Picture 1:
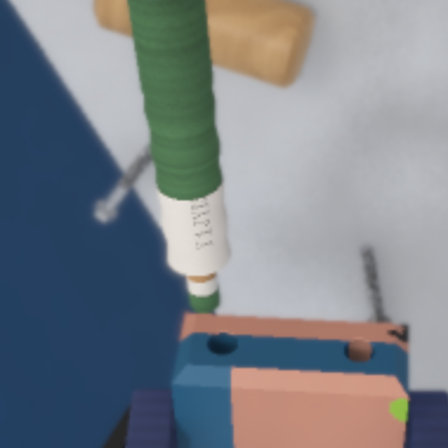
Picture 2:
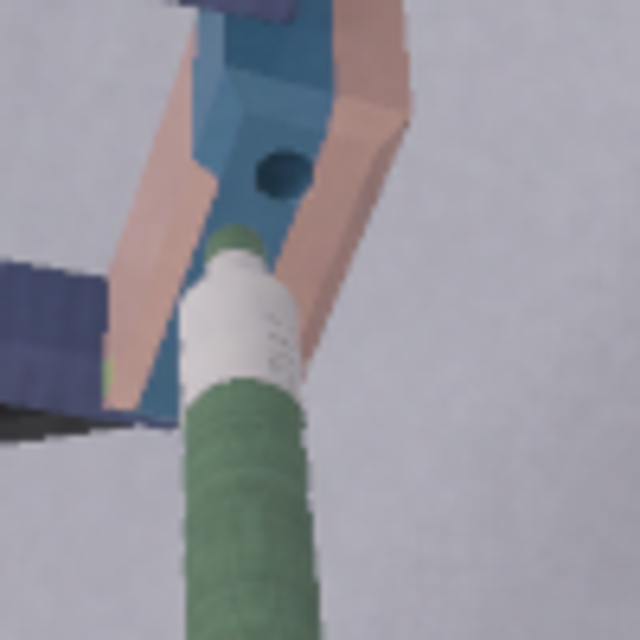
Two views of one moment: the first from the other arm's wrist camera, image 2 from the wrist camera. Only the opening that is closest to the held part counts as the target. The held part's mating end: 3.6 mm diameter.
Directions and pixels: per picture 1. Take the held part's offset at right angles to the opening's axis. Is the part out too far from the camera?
No
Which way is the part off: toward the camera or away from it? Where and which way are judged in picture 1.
Toward the camera, 3.5 mm.
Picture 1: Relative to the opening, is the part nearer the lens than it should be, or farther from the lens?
Nearer
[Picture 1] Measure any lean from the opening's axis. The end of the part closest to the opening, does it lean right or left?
It leans right.
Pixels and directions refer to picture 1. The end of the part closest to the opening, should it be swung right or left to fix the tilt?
It should be swung left.
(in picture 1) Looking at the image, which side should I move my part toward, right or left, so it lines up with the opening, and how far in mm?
Right, 1.8 mm
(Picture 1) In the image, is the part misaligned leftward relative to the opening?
Yes
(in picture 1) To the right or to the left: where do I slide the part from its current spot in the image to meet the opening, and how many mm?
To the right, 1.8 mm
